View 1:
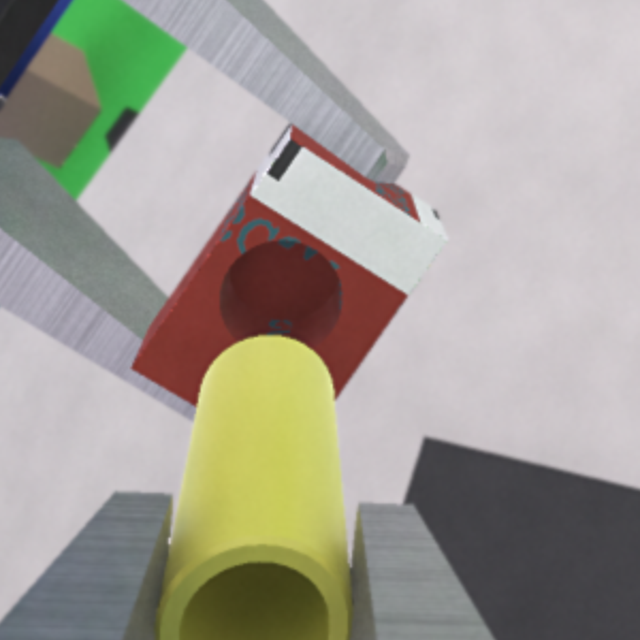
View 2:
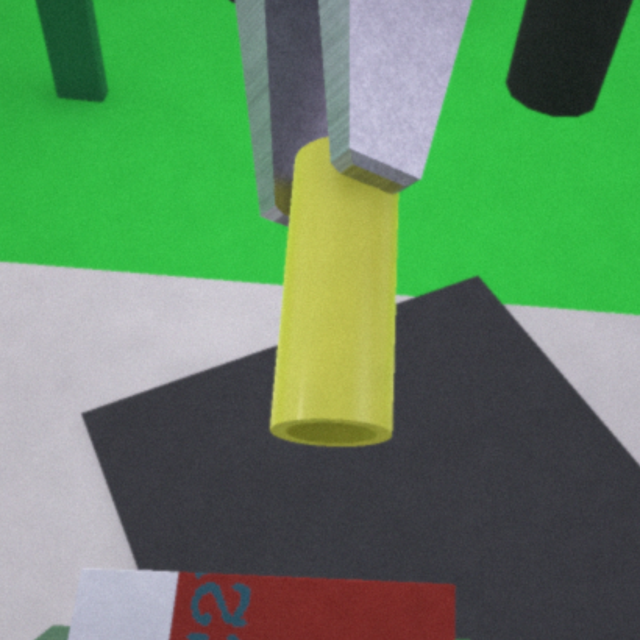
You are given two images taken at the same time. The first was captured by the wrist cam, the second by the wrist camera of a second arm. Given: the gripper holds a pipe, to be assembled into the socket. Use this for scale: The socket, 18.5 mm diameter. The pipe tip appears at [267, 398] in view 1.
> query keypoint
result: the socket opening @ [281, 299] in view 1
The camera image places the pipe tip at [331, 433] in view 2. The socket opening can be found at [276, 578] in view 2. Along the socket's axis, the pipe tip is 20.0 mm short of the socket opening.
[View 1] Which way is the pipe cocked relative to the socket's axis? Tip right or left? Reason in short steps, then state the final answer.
Tip at [267, 398]
30 mm back along its center line: [260, 528]
If it were straight, that would be at [251, 527]
The difference has a component of 9.5 px right
At about 9.71 px/mm, that's 9.5 / 9.71 = 1.0 mm
Its back end leans asin(1.0 / 30) = 2° that way, so its tip points left
=> left
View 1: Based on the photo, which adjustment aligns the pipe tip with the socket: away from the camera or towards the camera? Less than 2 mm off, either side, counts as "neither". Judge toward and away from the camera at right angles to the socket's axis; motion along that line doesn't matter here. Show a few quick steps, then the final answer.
View 1: tip at [267, 398], socket at [281, 299]
View 2: tip at [331, 433], socket at [276, 578]
Let g be the gap along the axis, d the offset away from view 1's camera, and s the offset to the right in view 1
s ≈ -0.3 mm
In view 1 it looks 12.9 mm out along the axis: 0.34 g + 0.94 d = 12.9
In view 2 it looks 19.9 mm out along the axis: 1.0 g - 0.01 d - 0.01 s = 19.9
Solving: g = 20.0 mm, d = 6.5 mm
=> towards
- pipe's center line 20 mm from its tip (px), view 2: [339, 306]
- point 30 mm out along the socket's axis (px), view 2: [297, 358]
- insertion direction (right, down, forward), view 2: [-0.04, 0.93, -0.37]
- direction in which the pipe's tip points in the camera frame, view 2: [-0.02, 0.92, -0.40]
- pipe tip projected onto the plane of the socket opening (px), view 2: [320, 580]
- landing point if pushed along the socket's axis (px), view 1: [274, 340]
